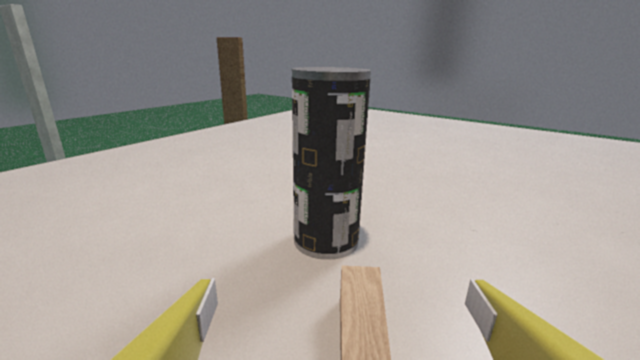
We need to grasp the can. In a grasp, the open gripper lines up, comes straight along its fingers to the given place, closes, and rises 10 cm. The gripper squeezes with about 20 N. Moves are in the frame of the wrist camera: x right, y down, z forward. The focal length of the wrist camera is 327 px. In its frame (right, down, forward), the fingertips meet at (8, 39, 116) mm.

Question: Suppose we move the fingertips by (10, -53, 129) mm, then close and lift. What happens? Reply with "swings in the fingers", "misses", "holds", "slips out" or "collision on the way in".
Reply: holds

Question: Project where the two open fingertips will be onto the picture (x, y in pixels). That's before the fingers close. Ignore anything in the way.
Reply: (284, 160) and (402, 162)

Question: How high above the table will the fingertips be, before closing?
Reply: 69 mm
